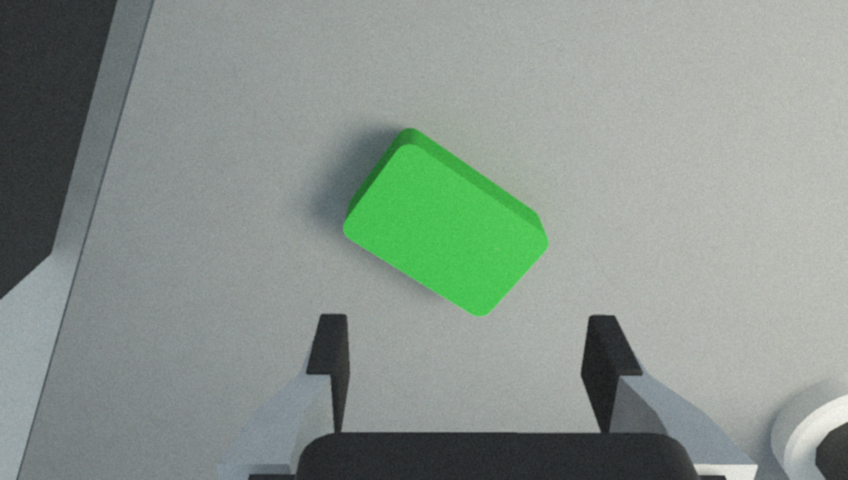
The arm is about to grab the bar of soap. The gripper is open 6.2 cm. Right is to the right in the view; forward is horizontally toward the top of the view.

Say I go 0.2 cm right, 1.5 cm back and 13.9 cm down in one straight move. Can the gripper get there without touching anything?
Yes.
